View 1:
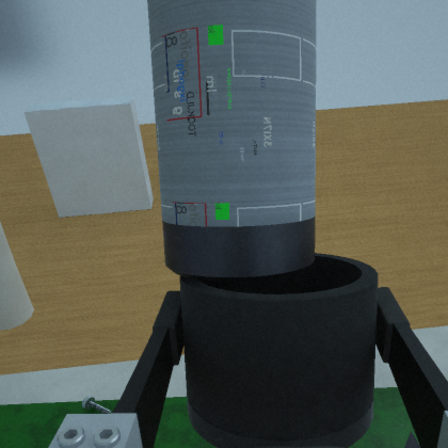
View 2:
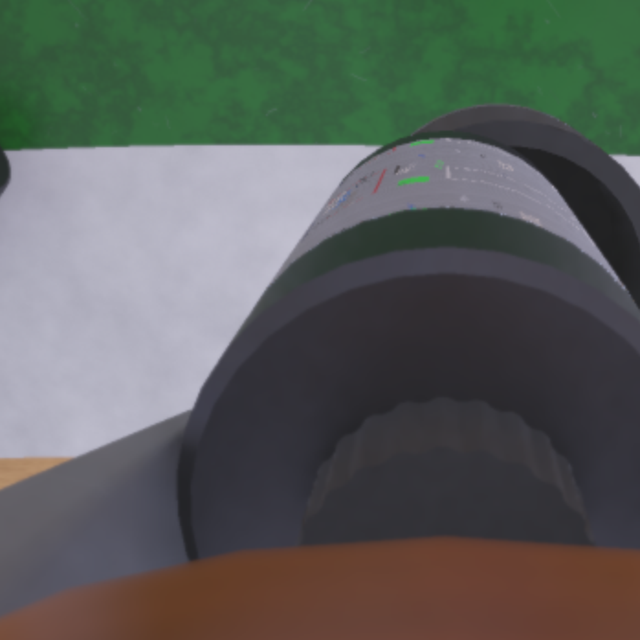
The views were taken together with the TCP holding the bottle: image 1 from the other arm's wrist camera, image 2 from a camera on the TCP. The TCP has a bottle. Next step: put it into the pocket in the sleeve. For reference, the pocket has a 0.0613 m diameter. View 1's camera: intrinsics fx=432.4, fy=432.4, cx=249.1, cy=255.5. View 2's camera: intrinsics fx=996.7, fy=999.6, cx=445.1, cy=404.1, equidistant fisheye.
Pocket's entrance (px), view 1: (277, 270)
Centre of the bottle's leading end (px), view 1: (240, 263)
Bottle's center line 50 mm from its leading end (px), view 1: (236, 129)
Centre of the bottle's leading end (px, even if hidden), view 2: (445, 259)
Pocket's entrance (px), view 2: (508, 283)
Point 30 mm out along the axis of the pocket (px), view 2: (517, 321)
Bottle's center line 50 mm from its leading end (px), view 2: (445, 324)
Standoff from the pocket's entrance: 1.6 mm
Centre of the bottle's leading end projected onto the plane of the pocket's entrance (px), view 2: (445, 258)
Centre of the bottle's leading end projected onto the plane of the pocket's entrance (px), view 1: (240, 267)

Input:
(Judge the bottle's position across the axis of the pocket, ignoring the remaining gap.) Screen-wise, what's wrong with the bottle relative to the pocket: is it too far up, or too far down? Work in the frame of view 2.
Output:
It's too far up on the screen.

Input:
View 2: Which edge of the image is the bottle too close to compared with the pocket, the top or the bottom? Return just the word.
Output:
top

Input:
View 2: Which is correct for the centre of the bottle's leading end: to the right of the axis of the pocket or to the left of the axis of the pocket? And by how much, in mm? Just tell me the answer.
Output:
Left, 13.9 mm

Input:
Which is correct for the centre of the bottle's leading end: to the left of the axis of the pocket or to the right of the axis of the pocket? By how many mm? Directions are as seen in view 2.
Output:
Left, 13.9 mm
